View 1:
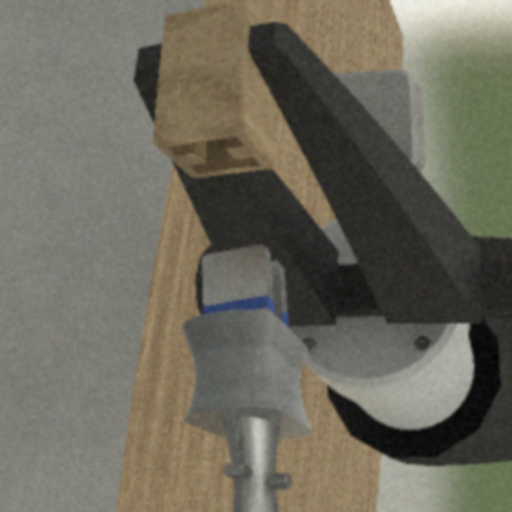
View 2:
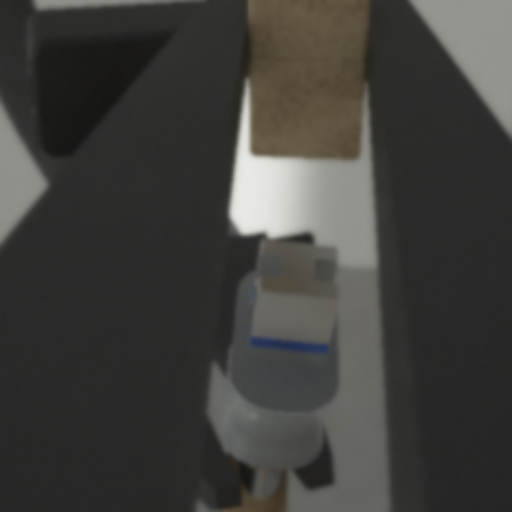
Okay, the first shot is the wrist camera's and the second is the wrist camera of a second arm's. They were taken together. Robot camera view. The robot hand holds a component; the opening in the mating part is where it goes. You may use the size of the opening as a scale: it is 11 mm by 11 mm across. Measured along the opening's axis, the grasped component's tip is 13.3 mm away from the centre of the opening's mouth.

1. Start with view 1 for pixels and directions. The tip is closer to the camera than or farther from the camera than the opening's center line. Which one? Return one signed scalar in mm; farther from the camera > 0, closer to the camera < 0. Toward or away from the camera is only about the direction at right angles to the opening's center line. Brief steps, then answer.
View 1: tip at [244, 260], opening at [215, 156]
View 2: tip at [299, 267], opening at [305, 132]
Let g be the gap along the axis, d the offset away from view 1's camera, and s the offset to the right in view 1
s ≈ 5.2 mm
In view 1 it looks 17.1 mm out along the axis: 0.91 g + 0.42 d - 0.01 s = 17.1
In view 2 it looks -0.2 mm across the axis (right is positive): 0.38 d - 0.92 s = -0.2
Solving: g = 13.3 mm, d = 12.1 mm
Final answer: 12.1
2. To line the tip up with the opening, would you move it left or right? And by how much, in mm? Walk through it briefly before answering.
Tip at [244, 260], opening at [215, 156]
Gap along the axis ≈ 13.3 mm
Pushed straight in, it lands at [246, 187]
Its miss has a component of 32.8 px right
Scale that way ≈ 6.25 px/mm
Offset = 32.8 / 6.25 = 5.2 mm
Final answer: 5.2 mm left
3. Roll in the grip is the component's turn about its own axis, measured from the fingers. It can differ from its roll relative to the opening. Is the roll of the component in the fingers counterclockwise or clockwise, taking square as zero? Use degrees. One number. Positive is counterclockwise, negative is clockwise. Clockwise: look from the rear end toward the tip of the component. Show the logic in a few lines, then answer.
Across its tip, its midline runs from [215, 266] to [273, 255]
Square in the fingers, that would run from [213, 262] to [274, 259]
So it's rolled about 19° counterclockwise
Final answer: 19
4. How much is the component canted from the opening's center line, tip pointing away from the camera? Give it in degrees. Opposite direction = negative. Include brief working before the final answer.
If it were straight, the component would be seen about 73° from end-on
It's seen about 66° from end-on
Its rear end leans 73 - 66 = 7° closer to the camera, so its tip points farther from the camera
Final answer: 7
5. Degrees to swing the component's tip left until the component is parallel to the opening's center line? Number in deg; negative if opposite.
-4
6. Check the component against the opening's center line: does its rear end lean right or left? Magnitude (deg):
4° right
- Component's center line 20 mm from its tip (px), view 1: [249, 377]
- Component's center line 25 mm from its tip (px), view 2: [276, 383]
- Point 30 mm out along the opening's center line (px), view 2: [300, 297]
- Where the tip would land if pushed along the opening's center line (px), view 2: [302, 185]
